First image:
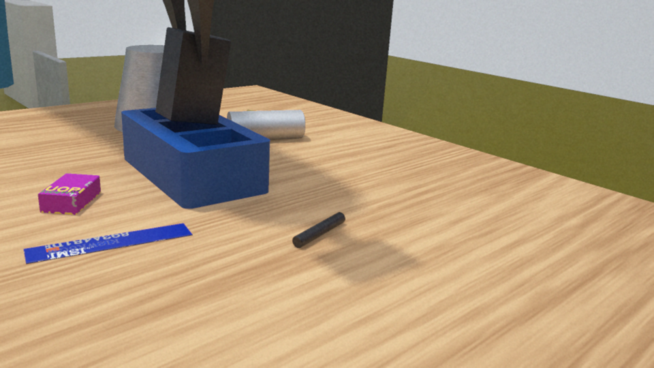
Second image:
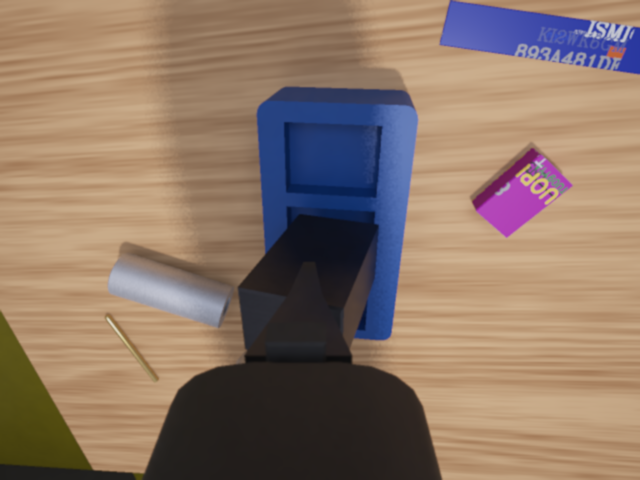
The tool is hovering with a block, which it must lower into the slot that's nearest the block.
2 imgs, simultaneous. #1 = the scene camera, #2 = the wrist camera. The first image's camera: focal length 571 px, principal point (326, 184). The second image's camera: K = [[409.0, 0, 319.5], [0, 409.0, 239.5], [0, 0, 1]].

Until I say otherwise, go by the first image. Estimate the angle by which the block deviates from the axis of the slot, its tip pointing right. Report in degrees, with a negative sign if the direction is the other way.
-9
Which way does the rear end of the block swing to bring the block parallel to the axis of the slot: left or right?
Left
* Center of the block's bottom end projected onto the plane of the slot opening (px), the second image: (338, 240)
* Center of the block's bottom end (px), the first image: (186, 118)
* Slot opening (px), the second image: (329, 239)
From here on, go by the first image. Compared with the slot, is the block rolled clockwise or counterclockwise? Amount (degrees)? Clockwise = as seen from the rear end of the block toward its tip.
Counterclockwise, 1°
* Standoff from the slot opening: 4.9 mm
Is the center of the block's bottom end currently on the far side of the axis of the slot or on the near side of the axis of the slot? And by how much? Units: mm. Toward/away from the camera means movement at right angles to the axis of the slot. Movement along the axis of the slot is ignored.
Near side, 1.7 mm
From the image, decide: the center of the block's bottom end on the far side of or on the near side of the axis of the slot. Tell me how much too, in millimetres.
Near side, 1.7 mm
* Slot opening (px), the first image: (192, 124)
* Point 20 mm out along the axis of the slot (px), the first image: (191, 99)
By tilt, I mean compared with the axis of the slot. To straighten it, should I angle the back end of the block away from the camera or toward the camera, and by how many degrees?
Toward the camera, 4 degrees
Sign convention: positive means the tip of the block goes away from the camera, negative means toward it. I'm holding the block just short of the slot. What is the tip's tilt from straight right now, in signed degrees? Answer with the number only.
-4
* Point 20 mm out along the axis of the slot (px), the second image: (325, 259)
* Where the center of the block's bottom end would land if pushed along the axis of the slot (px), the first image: (186, 125)
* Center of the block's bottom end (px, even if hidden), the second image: (338, 245)
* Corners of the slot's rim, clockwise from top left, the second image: (286, 206), (375, 211), (370, 270), (288, 264)
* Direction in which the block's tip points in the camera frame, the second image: [0.30, -0.46, 0.84]
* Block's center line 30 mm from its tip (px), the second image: (319, 277)
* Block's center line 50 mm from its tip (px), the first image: (196, 54)
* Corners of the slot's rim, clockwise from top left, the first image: (157, 122), (208, 117), (227, 126), (174, 132)
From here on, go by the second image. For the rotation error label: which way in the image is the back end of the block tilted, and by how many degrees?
Left, 10°
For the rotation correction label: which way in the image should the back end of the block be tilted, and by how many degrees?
Right, 10°
